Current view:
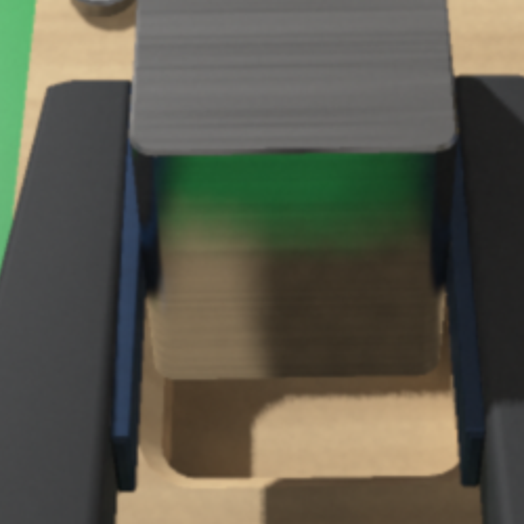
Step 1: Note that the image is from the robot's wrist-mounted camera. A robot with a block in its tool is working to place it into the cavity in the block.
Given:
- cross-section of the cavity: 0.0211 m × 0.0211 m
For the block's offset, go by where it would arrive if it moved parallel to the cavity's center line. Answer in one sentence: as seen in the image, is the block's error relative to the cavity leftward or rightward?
Its error is leftward.
